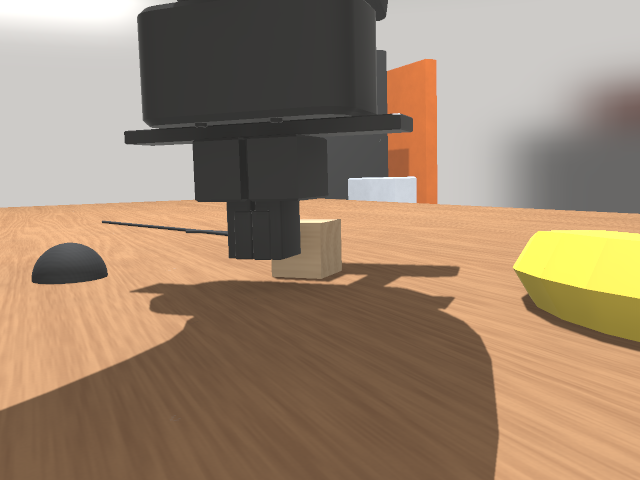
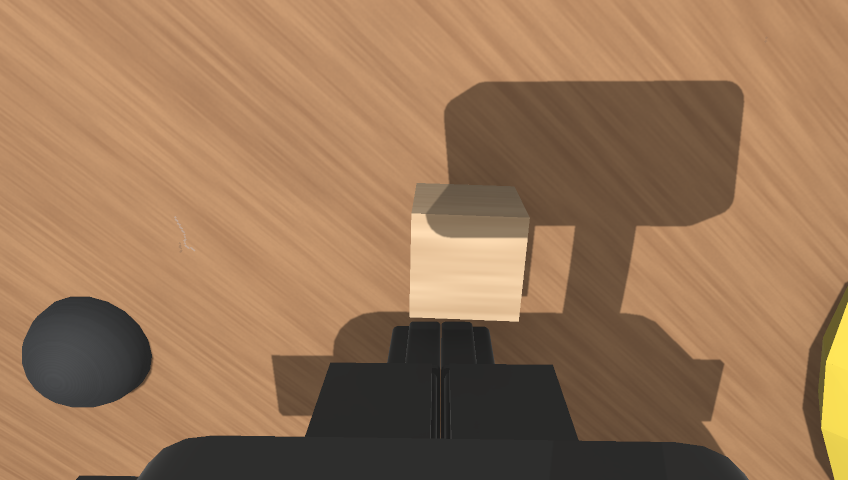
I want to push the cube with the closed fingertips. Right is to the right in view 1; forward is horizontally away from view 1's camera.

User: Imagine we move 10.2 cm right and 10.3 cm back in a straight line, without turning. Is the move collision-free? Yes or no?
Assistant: No
